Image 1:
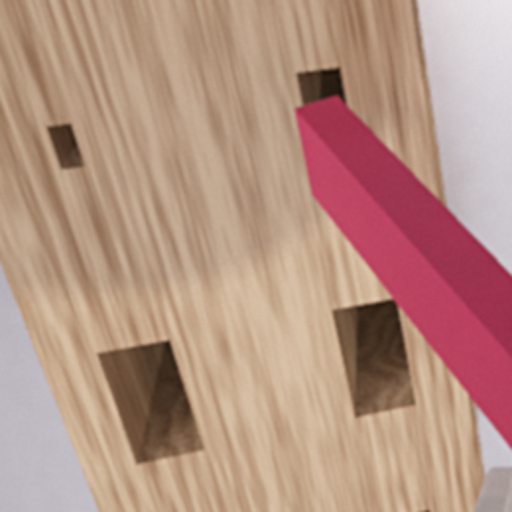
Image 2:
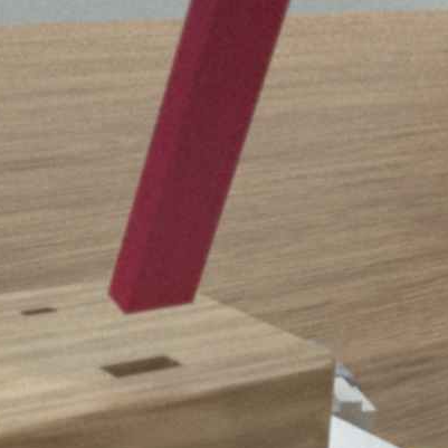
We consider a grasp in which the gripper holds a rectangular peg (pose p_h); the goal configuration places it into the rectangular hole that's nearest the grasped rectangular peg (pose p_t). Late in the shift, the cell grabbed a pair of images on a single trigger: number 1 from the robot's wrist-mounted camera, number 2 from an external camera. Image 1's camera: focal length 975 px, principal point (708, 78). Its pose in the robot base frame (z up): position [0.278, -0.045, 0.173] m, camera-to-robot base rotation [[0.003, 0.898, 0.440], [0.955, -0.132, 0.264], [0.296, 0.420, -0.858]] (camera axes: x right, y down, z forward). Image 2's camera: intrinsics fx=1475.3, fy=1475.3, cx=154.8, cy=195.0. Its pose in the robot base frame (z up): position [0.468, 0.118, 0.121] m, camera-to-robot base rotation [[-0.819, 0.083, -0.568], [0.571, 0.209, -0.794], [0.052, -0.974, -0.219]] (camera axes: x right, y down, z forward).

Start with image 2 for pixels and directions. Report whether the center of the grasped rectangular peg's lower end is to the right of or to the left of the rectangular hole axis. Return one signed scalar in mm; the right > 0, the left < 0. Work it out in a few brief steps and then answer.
Tip at (149, 302), rectangular hole at (141, 366)
Gap along the axis ≈ 10.3 mm
Pushed straight in, it lands at (145, 365)
Its miss has a component of 4.0 px to the right
Scale that way ≈ 6.39 px/mm
Offset = 4.0 / 6.39 = 0.6 mm
Final answer: 0.6
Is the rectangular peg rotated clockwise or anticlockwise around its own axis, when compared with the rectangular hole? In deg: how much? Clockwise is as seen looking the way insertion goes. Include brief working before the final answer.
Across its tip, its midline runs from (119, 307) to (178, 297)
Matched to the rectangular hole, that would run from (119, 308) to (178, 297)
So it's rolled about 0°
Final answer: 0°
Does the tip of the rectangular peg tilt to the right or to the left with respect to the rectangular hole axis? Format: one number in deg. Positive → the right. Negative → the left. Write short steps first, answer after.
Tip at (149, 302)
30 mm back along its center line: (198, 139)
If it were straight, that would be at (159, 112)
The difference has a component of 39.7 px to the right
At about 6.76 px/mm, that's 39.7 / 6.76 = 5.9 mm
Its rear end leans asin(5.9 / 30) = 11° that way, so its tip points to the left
Final answer: -11
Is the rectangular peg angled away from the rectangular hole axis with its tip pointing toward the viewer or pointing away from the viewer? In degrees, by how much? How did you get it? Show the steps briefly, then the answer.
If it were straight, the rectangular peg would be seen about 73° from end-on
It's seen about 55° from end-on
Its rear end leans 73 - 55 = 18° toward the viewer, so its tip points away from the viewer
Final answer: away, 18°
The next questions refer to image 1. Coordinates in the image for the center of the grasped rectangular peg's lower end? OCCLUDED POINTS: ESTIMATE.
(322, 142)
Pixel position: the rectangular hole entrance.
(326, 112)
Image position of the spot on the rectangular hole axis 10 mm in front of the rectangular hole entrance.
(323, 146)
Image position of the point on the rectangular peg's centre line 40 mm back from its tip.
(463, 305)
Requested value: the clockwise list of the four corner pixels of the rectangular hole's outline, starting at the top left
(295, 72), (340, 67), (355, 149), (313, 155)
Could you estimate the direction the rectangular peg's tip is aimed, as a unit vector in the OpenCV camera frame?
[-0.63, -0.36, 0.69]
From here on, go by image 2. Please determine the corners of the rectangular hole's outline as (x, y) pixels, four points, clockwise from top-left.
(97, 367), (165, 355), (185, 365), (117, 378)
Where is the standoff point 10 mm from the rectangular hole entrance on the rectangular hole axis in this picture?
(144, 305)
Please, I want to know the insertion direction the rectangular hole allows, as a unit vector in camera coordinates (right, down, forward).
[-0.05, 0.97, 0.22]
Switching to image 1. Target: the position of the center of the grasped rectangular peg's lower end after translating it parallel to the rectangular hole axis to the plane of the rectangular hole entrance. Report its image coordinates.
(325, 107)
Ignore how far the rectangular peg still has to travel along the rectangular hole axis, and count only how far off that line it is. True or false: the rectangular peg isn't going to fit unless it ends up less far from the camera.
False
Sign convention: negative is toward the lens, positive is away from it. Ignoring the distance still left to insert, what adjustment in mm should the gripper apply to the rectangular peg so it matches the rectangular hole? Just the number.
0.8
